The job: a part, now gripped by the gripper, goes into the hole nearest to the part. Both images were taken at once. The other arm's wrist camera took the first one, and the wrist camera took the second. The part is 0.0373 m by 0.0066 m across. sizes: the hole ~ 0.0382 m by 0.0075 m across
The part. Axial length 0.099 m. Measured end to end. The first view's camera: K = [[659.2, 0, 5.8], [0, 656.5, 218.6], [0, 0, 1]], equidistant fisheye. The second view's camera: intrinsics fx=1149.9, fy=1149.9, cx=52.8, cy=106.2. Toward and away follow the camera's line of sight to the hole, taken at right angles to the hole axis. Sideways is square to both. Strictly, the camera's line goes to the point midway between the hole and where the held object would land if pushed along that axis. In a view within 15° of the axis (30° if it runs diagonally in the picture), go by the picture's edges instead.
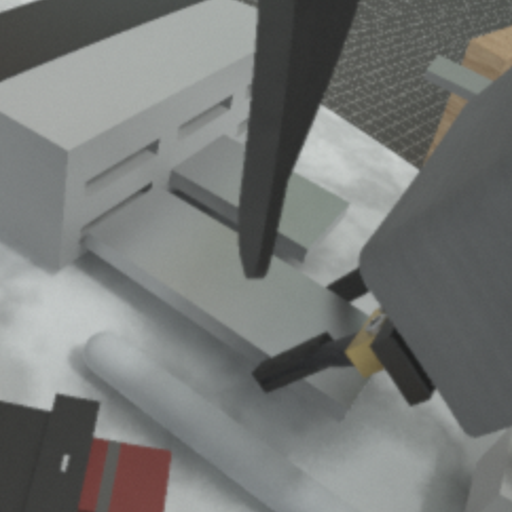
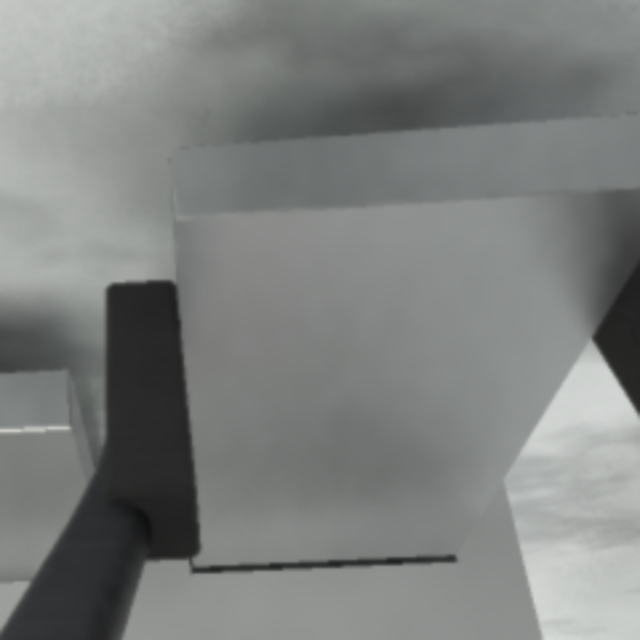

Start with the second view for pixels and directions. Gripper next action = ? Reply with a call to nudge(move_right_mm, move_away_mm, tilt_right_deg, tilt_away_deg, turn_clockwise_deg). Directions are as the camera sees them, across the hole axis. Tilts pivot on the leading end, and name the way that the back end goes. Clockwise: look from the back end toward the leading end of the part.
nudge(0.0, 0.0, 0, 0, 0)
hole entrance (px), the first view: x=117, y=211
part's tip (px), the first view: x=122, y=214
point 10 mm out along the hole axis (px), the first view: x=140, y=225
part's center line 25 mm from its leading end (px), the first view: x=180, y=251
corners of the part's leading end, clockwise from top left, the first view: x=86, y=231, x=156, y=185, x=154, y=199, x=85, y=246
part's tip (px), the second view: x=320, y=537
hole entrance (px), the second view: x=319, y=541
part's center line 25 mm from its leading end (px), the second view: x=334, y=481
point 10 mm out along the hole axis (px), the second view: x=324, y=521
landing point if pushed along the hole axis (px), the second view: x=319, y=541
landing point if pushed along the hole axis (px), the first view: x=117, y=211

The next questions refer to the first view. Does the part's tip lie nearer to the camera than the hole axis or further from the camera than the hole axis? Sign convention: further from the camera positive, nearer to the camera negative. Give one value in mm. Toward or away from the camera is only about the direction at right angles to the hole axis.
0.0
